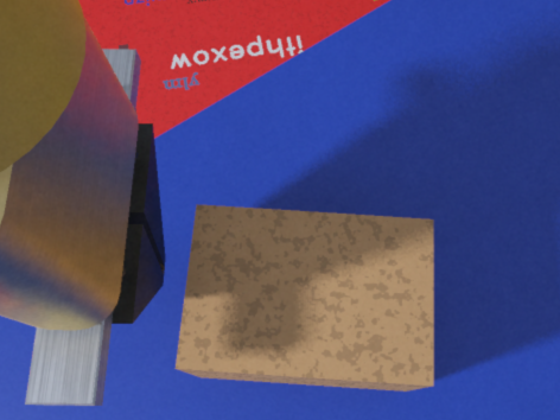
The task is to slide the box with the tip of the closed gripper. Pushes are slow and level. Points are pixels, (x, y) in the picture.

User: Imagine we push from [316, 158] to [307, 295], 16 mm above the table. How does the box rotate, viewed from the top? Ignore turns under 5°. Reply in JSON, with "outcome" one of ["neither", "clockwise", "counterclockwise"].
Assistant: {"outcome": "neither"}
